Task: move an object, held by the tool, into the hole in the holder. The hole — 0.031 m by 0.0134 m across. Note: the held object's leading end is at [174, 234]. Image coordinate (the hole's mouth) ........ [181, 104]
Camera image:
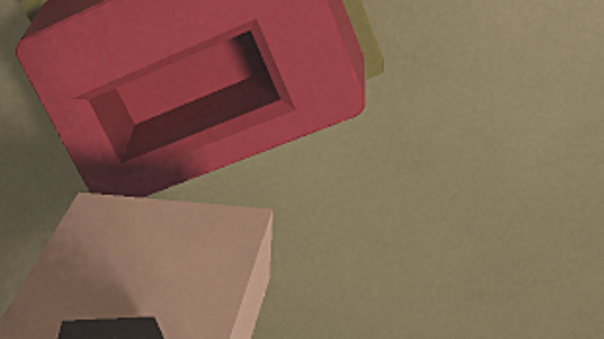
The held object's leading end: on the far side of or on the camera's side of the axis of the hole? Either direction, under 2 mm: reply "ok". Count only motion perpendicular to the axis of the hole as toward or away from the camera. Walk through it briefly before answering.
Tip at [174, 234], hole at [181, 104]
Gap along the axis ≈ 35.5 mm
Pushed straight in, it lands at [197, 137]
Its miss has a component of 28.0 px away from the camera
Scale that way ≈ 5.35 px/mm
Offset = 28.0 / 5.35 = 5.2 mm
Final answer: far side
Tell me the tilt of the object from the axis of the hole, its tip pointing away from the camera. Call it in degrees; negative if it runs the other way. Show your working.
If it were straight, the object would be seen about 30° from end-on
It's seen about 33° from end-on
Its rear end leans 33 - 30 = 3° away from the camera, so its tip points towards the camera
Final answer: -3
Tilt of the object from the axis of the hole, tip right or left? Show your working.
Tip at [174, 234]
20 mm back along its center line: [141, 306]
If it were straight, that would be at [157, 304]
The difference has a component of 14.8 px left
At about 7.26 px/mm, that's 14.8 / 7.26 = 2.0 mm
Its rear end leans asin(2.0 / 20) = 6° that way, so its tip points right
Final answer: right
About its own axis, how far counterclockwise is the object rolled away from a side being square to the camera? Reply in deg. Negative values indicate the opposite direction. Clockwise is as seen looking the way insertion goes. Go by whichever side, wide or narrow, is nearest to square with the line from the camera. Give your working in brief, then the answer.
Across its tip, its midline runs from [81, 225] to [271, 243]
Square to the camera, that would run from [85, 195] to [263, 273]
So it's rolled about 21° counterclockwise
Final answer: 21
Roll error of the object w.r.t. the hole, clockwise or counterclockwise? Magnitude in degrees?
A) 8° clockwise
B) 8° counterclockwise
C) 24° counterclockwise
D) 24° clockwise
D
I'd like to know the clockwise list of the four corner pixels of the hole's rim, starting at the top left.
[86, 104], [249, 34], [280, 104], [119, 168]
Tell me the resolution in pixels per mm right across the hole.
5.8
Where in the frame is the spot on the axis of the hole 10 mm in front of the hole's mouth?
[174, 127]
